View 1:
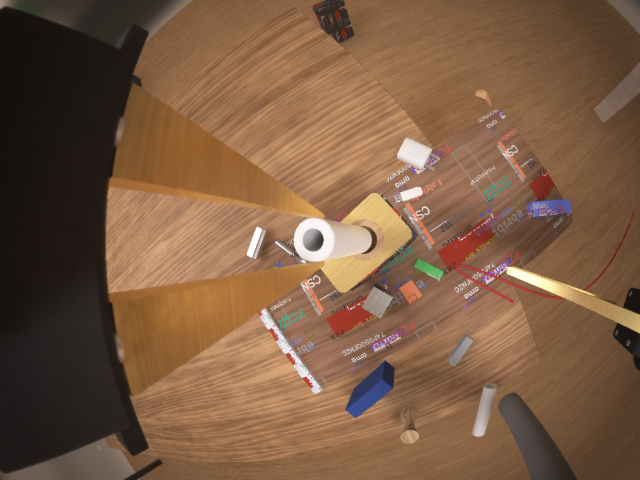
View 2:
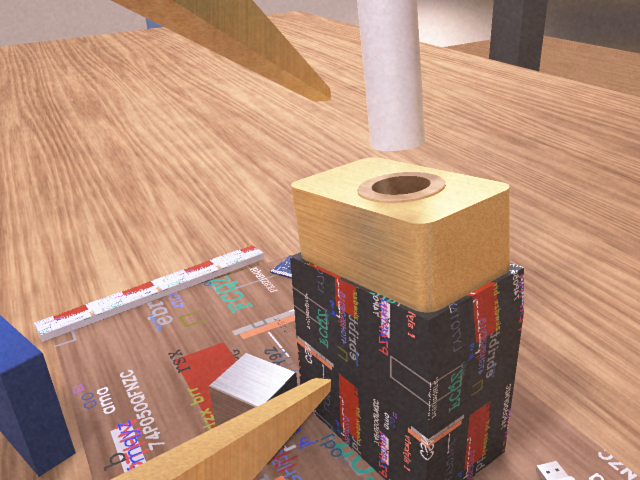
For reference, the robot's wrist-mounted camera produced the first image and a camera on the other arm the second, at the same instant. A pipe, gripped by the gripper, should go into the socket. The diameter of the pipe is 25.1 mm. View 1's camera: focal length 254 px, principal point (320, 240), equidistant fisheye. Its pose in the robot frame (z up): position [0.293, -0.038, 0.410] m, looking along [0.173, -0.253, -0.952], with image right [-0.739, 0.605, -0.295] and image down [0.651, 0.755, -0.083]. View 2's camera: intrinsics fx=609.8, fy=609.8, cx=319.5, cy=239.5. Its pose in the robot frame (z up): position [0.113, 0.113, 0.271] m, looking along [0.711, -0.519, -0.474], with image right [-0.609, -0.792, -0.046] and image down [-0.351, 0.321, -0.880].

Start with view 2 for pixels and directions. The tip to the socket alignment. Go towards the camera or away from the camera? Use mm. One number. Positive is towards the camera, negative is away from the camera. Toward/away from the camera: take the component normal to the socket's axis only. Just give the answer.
0
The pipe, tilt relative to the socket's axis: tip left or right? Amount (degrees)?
0.0 degrees
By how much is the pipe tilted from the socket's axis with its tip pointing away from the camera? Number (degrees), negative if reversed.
-0.1
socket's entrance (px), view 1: (363, 240)
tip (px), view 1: (358, 239)
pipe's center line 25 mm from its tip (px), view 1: (351, 239)
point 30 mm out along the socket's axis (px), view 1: (355, 240)
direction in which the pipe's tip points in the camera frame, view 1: [0.39, 0.00, 0.92]
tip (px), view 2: (397, 143)
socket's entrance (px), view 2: (400, 184)
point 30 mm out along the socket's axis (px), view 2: (396, 122)
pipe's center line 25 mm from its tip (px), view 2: (393, 88)
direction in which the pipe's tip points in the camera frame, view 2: [0.12, 0.92, 0.38]
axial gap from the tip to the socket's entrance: 20 mm
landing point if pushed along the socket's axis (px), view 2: (400, 184)
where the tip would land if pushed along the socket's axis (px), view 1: (363, 239)
